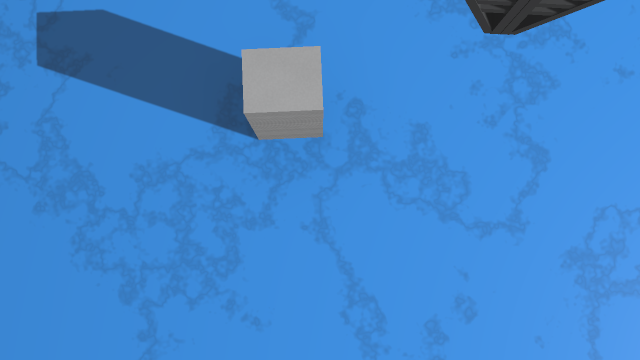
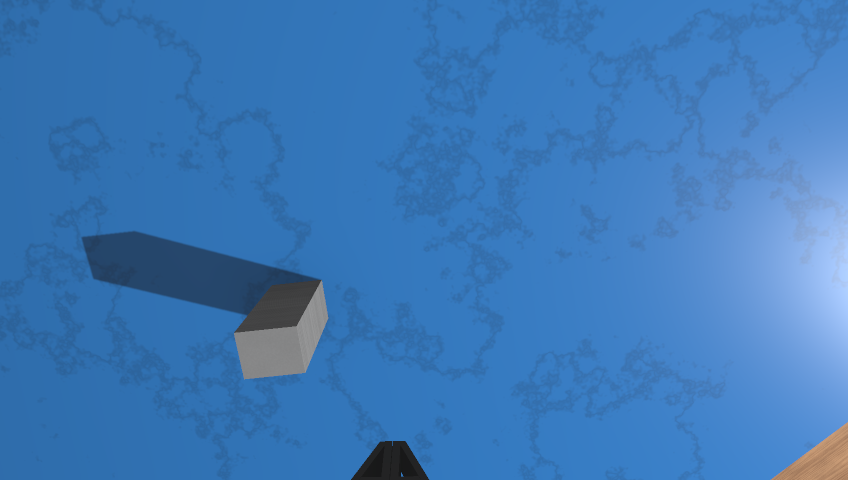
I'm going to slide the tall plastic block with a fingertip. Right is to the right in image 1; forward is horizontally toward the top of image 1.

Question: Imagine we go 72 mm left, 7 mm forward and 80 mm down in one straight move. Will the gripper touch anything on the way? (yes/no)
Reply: yes
